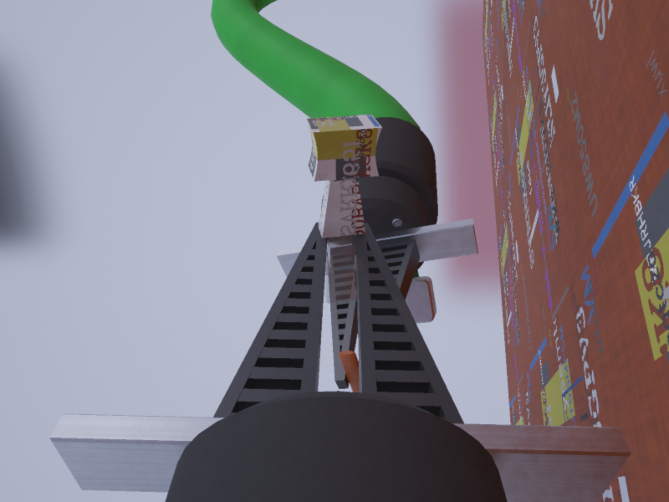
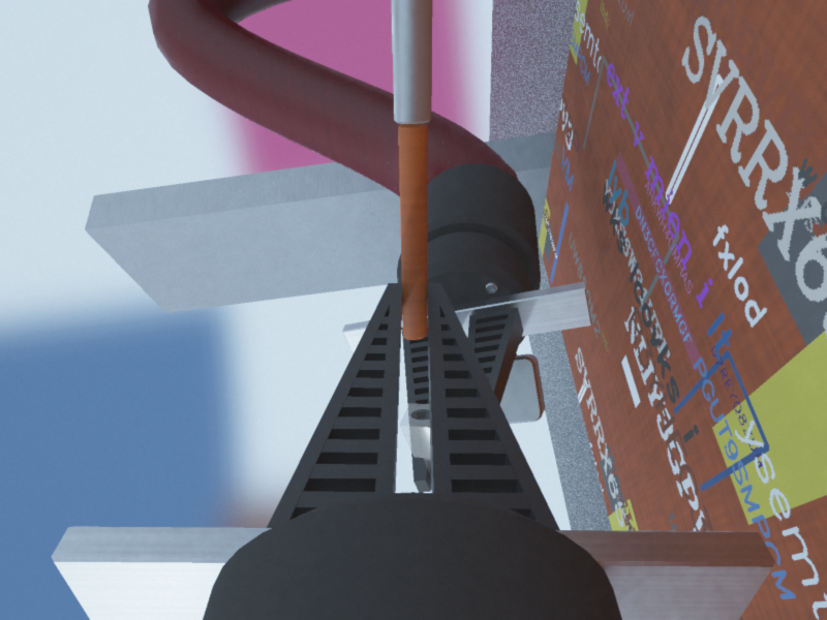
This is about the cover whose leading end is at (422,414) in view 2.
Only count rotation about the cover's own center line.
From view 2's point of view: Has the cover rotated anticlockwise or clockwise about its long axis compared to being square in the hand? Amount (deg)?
13 degrees clockwise
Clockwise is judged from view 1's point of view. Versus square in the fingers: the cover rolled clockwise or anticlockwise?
Anticlockwise
